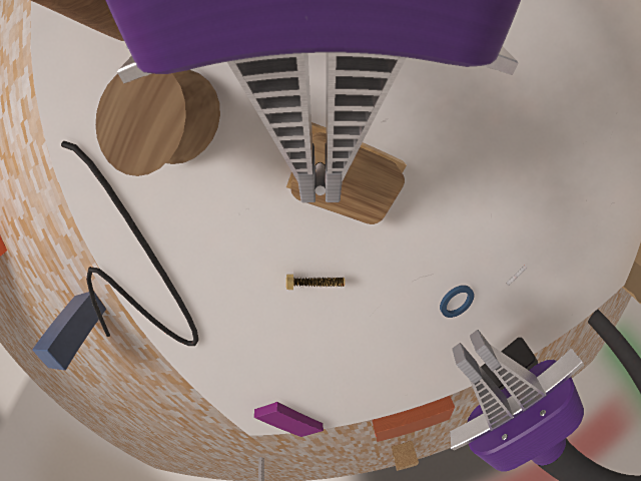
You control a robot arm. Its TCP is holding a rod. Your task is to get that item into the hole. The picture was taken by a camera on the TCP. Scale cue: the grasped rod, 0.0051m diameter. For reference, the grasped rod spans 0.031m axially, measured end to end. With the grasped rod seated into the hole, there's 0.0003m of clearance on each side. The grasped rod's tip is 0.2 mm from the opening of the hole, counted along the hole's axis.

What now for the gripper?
It's lined up and straight, so guide it straight in.
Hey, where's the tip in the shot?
(320, 167)
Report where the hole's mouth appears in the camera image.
(320, 166)
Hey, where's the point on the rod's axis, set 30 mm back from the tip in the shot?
(320, 190)
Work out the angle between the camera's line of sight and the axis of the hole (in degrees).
22 degrees
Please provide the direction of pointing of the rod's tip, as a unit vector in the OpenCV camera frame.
[0.00, -0.62, 0.79]
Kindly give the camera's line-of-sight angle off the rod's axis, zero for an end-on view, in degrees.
22 degrees
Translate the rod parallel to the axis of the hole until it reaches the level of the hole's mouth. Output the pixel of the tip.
(320, 166)
